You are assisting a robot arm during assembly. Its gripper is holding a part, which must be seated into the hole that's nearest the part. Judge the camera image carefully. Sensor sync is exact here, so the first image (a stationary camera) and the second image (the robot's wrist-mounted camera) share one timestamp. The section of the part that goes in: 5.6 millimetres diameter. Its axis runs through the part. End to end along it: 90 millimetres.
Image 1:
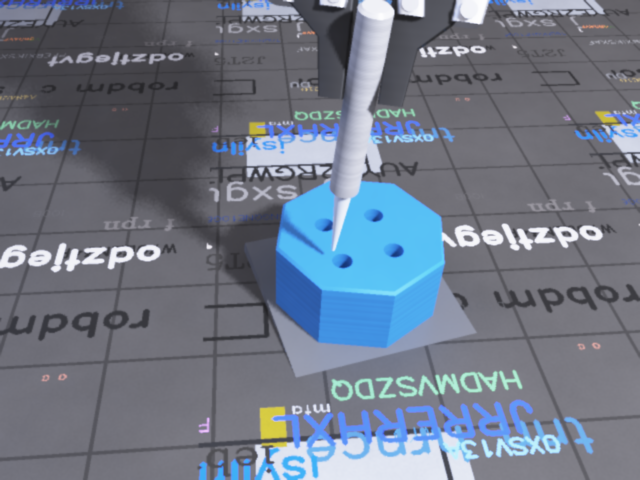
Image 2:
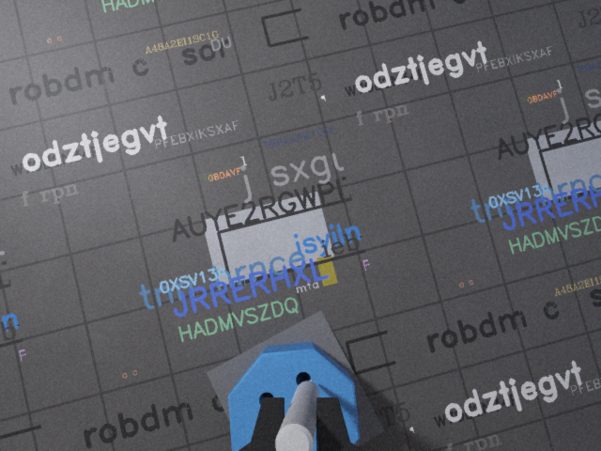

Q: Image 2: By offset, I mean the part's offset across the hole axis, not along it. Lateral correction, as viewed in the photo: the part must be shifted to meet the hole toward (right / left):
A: Left

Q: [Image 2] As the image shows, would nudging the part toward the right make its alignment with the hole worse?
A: Yes

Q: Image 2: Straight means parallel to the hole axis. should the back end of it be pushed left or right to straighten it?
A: right

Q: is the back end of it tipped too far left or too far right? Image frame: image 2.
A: left

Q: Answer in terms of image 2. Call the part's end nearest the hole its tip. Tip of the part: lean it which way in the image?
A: Left

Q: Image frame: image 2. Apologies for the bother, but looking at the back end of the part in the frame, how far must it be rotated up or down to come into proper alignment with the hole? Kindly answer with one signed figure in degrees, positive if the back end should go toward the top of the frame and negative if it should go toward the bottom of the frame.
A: -2°

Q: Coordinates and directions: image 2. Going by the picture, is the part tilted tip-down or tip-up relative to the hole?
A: tip-down

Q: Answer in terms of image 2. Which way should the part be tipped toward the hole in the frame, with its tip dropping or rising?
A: rising
